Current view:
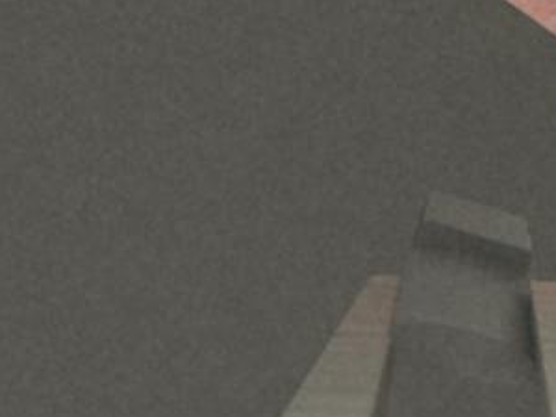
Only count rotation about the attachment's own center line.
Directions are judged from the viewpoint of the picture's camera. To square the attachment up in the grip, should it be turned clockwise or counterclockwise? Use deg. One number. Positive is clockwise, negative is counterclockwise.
-16
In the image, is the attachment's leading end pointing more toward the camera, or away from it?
away
